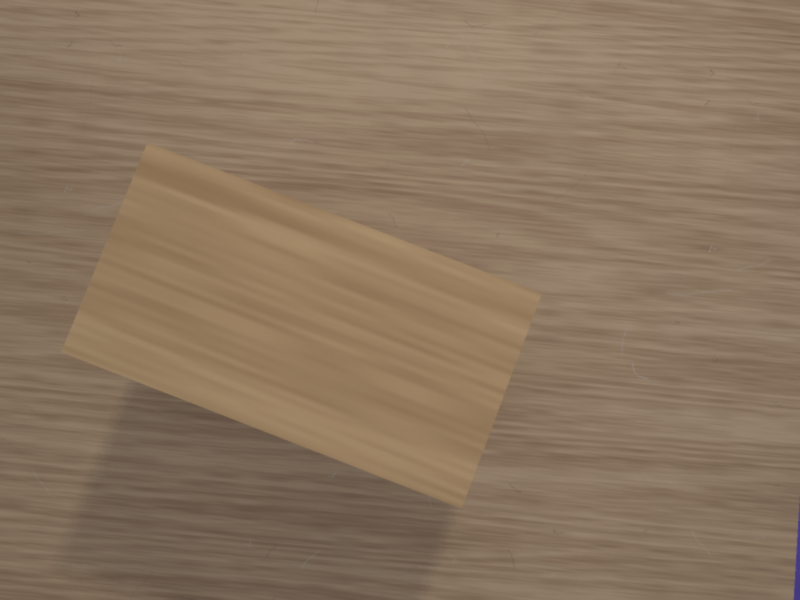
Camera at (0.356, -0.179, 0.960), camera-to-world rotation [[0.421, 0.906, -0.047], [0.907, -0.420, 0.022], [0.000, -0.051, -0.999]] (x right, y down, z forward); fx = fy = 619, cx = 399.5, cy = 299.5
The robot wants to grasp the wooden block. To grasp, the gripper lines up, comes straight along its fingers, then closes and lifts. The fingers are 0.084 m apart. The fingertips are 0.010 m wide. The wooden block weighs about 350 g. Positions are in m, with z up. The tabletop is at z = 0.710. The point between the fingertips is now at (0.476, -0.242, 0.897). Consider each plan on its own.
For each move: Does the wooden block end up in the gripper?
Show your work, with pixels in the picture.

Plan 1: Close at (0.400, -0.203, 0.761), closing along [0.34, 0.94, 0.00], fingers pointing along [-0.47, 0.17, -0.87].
Open fingertips: (257, 503) and (521, 479)
Their height above the table: 0.051 m
Way in: clear.
The fingers overlap it by 0.004 m from their tips.
They meet a corner or a slope.
That's too steep for friction to hold.
Answer: No.

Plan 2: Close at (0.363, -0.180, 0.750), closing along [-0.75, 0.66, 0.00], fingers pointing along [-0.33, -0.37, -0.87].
Open fingertips: (370, 471) and (442, 231)
Their height above the table: 0.040 m
Way in: clear.
The fingers overlap it by 0.051 m from their tips.
Width at the pads: 0.062 m
Once gripped, the pads press on it head-on.
Weight: about 350 g
Center of mass: (321, 324)
The pads can hold that.
Answer: Yes.
